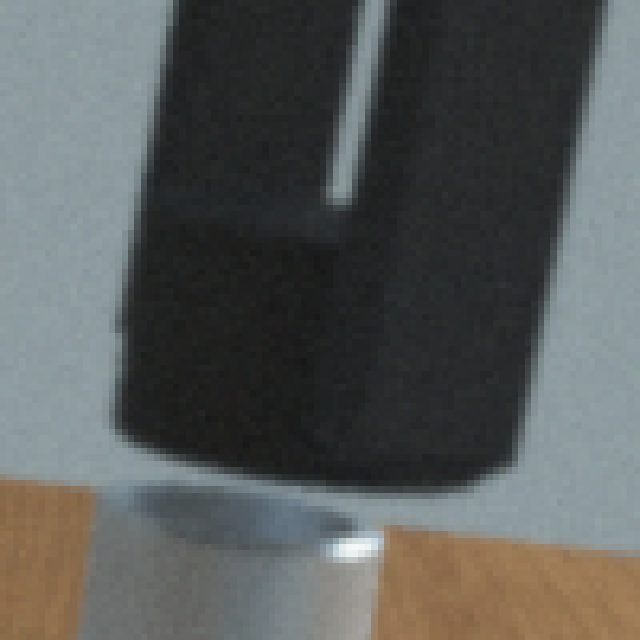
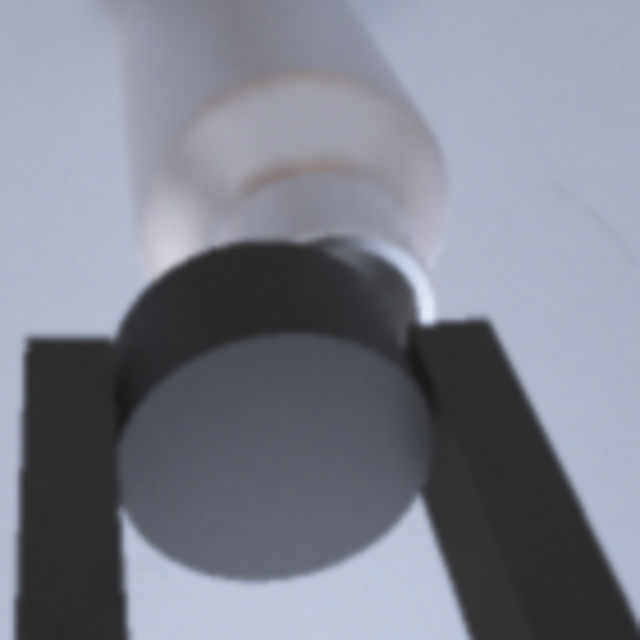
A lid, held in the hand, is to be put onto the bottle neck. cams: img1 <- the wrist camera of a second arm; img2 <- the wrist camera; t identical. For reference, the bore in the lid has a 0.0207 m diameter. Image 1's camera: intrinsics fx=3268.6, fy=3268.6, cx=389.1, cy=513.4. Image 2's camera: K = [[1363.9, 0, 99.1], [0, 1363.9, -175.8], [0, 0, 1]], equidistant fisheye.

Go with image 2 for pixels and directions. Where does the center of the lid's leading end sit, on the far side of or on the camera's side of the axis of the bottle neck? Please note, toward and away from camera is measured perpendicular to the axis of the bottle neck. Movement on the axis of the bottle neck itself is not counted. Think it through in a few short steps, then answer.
Image 2: leading end at (252,361), bottle neck at (333,325)
Image 1: leading end at (298,452), bottle neck at (240,512)
Let g be the gap along the axis, d the offset away from image 2's camera, and s the offset to the right in image 2
s ≈ -7.9 mm
In image 2 it looks 0.7 mm out along the axis: 0.55 g + 0.83 d + 0.05 s = 0.7
In image 1 it looks 4.5 mm out along the axis: 0.98 g + 0.13 d + 0.15 s = 4.5
Solving: g = 6.2 mm, d = -2.8 mm
Final answer: Camera's side

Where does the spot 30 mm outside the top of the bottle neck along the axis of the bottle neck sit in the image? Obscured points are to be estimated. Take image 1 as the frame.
(301,79)

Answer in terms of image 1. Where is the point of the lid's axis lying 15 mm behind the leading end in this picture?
(330,229)

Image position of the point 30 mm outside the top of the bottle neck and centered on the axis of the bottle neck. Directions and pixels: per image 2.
(404,528)

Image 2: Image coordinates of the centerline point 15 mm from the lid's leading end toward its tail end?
(275,462)

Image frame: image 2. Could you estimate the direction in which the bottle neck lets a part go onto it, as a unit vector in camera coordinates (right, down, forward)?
[-0.03, -0.18, 0.98]

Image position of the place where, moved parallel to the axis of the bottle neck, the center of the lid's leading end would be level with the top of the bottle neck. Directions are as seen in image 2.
(244,325)

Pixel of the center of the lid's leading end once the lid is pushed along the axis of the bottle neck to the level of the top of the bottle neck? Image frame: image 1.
(285,541)
